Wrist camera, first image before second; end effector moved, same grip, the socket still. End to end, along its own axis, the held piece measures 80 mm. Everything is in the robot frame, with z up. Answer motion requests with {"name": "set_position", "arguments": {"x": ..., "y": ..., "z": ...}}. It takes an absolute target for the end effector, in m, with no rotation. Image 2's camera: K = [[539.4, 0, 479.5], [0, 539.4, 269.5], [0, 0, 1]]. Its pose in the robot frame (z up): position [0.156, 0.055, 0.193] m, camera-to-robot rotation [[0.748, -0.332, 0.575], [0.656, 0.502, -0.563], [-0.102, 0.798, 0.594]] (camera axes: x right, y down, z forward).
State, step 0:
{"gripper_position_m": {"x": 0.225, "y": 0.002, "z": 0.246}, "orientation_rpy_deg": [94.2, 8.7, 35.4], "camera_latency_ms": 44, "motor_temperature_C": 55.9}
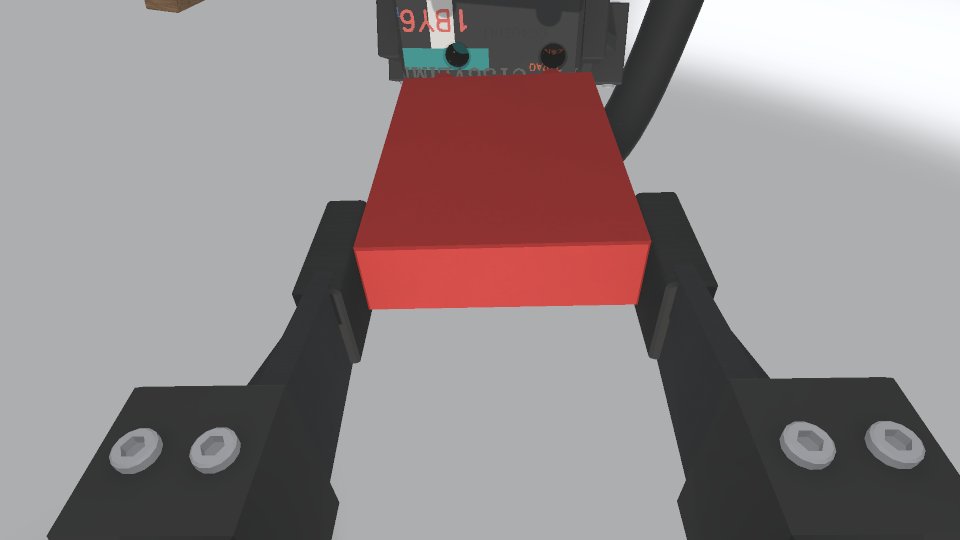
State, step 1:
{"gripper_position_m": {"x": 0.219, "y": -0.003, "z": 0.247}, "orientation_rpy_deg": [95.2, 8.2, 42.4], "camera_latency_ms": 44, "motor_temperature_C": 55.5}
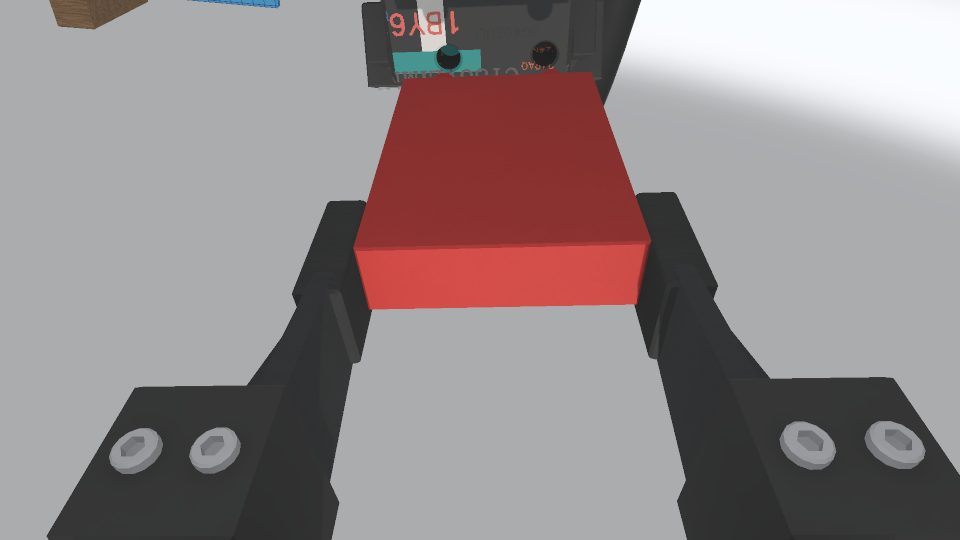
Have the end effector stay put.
{"name": "set_position", "arguments": {"x": 0.219, "y": -0.003, "z": 0.247}}
